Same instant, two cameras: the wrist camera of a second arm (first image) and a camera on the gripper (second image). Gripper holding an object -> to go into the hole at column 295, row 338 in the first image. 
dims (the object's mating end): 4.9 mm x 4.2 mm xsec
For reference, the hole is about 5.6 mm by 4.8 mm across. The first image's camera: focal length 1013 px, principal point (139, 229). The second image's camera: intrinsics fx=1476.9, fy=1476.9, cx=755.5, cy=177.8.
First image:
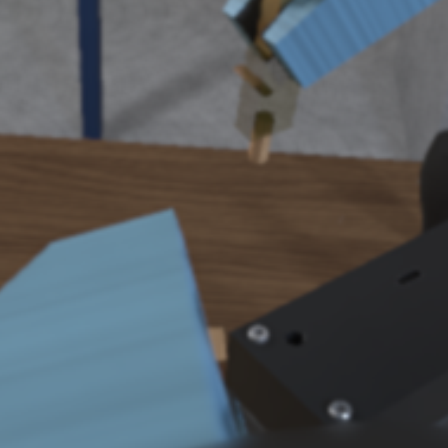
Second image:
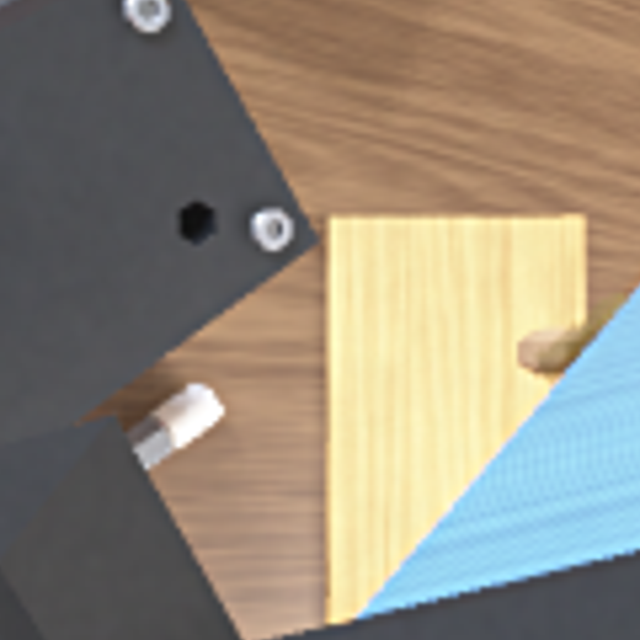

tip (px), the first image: (257, 158)
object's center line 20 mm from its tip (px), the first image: (269, 90)
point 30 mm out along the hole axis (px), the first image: (308, 252)
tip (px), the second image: (532, 352)
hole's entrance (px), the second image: (197, 222)
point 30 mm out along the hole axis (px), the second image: (334, 225)
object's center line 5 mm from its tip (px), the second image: (561, 352)
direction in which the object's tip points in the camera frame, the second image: [-0.71, 0.08, 0.70]
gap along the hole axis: 48.9 mm
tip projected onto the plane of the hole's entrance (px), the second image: (286, 326)
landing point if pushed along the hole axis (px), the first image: (243, 303)
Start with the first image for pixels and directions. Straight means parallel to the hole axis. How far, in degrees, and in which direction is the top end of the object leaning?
4° to the right
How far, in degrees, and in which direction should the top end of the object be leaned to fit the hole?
4° to the left
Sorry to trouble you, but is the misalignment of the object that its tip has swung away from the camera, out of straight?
Yes
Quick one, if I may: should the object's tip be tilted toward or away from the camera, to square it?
Toward
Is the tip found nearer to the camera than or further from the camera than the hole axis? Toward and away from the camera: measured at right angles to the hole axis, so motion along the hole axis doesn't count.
further
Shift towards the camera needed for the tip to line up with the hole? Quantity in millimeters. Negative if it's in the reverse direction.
10.5
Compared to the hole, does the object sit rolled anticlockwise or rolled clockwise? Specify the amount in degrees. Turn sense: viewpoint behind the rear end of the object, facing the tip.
Can't tell exactly from this view: somewhere between 24° clockwise and 8° anticlockwise. A closer look or another angle would help.
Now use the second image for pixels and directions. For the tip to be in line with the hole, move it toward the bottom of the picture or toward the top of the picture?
up
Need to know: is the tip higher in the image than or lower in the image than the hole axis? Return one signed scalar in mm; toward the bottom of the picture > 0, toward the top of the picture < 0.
12.3
